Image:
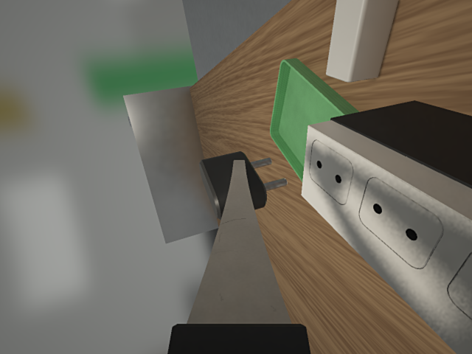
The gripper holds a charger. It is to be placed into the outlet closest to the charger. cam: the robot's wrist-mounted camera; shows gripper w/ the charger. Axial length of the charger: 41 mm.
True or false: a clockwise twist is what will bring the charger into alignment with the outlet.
False
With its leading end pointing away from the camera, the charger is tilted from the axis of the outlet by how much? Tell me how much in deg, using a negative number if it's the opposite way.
0
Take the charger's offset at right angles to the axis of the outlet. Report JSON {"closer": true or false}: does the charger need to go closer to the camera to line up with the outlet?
{"closer": false}
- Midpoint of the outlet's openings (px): (328, 171)
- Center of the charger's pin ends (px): (277, 170)
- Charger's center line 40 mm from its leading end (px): (210, 188)
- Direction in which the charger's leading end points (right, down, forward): [0.94, -0.24, 0.25]
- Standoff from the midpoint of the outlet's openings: 36 mm
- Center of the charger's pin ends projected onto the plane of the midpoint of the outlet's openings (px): (330, 157)
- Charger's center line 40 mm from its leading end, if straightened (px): (210, 188)
